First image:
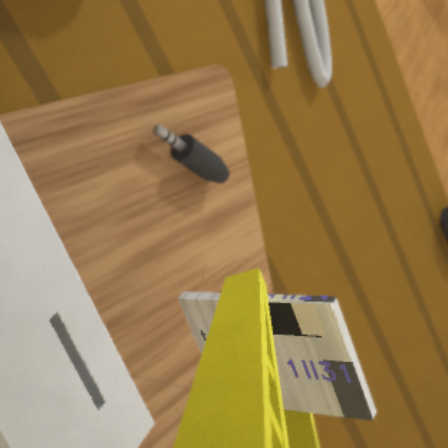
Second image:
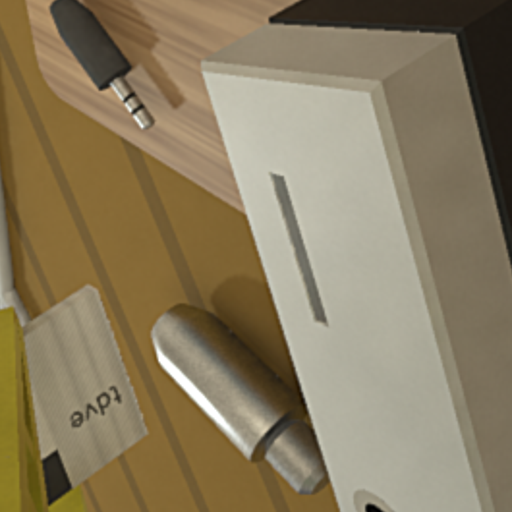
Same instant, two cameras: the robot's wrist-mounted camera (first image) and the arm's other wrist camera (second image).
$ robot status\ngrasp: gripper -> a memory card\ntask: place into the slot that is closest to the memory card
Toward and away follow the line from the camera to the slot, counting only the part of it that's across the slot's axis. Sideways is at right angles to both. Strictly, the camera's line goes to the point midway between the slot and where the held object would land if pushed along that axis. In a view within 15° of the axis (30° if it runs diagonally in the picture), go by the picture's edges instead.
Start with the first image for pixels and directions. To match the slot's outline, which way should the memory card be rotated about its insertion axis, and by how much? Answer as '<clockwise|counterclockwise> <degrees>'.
counterclockwise 2

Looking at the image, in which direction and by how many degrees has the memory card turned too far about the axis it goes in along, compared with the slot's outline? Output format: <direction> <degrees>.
clockwise 2

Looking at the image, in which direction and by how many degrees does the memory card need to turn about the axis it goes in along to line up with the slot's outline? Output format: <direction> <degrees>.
counterclockwise 2

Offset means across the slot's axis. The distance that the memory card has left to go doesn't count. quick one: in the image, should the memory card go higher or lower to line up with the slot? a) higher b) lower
b

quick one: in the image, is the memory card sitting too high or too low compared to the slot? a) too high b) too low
a

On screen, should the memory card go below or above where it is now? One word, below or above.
below

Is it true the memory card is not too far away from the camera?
No

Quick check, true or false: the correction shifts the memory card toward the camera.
True
